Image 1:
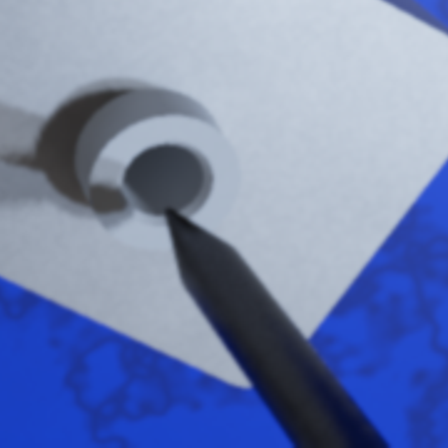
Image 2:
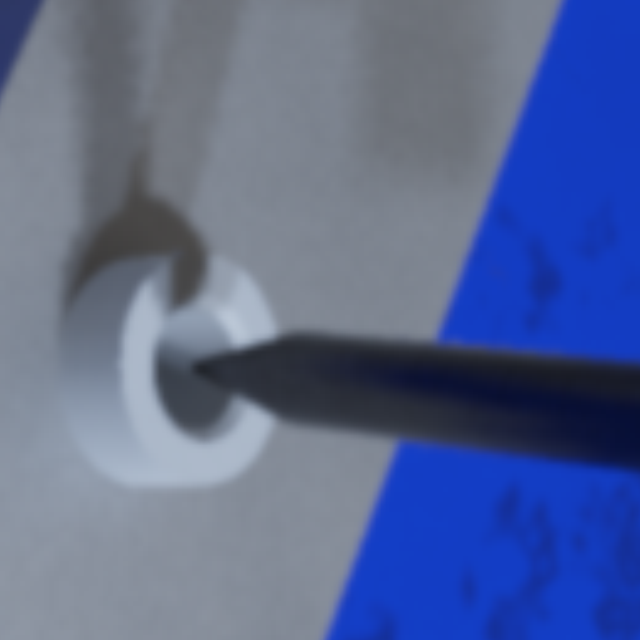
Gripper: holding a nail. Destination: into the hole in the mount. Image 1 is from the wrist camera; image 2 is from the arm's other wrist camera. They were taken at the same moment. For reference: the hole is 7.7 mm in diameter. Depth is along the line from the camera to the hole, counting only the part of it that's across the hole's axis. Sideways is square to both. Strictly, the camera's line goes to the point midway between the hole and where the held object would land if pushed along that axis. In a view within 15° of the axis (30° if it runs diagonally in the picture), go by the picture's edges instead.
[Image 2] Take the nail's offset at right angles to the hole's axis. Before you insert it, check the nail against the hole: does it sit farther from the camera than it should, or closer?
Closer

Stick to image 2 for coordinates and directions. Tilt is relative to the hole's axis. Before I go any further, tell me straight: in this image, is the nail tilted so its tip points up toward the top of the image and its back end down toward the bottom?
Yes

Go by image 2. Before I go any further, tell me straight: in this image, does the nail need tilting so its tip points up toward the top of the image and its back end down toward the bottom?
No

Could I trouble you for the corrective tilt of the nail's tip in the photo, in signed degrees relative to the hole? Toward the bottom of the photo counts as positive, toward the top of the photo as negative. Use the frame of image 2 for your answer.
+7°

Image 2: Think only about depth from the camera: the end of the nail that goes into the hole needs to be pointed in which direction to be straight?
Toward the camera

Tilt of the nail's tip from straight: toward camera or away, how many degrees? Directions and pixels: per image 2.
Away, 3°

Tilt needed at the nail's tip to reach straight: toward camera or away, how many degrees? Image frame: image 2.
Toward, 3°
